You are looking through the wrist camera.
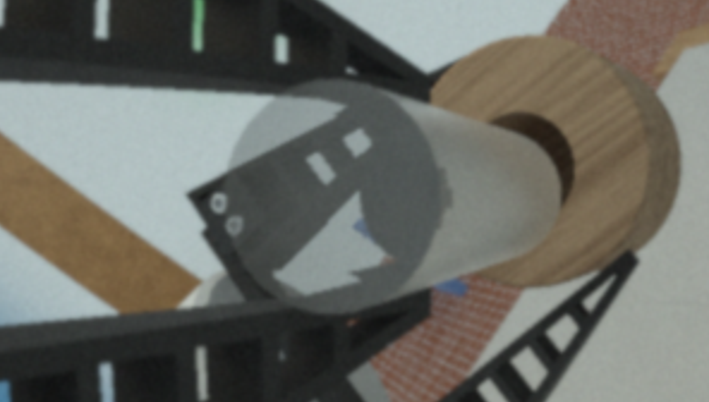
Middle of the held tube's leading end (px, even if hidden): (498, 195)
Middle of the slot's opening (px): (519, 169)
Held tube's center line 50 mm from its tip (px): (430, 195)
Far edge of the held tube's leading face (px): (442, 195)
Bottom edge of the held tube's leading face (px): (498, 252)
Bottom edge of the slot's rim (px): (519, 227)
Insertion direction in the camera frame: [0.30, -0.08, 0.95]
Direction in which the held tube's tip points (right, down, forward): [0.16, -0.07, 0.98]
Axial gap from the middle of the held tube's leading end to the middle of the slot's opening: 31.3 mm
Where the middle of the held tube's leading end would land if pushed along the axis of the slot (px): (543, 193)
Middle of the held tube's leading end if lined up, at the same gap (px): (470, 167)
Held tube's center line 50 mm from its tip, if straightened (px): (388, 200)
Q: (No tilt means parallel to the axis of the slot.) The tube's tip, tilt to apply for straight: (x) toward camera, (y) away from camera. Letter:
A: x
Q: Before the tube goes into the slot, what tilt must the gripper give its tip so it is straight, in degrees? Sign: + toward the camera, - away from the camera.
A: +8°
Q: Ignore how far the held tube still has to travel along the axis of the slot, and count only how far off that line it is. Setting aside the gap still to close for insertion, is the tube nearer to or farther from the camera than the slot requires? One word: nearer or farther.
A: nearer
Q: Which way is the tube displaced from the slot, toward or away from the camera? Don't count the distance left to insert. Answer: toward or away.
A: toward
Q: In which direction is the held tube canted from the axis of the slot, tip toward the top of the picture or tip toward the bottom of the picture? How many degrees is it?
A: Down, 1°
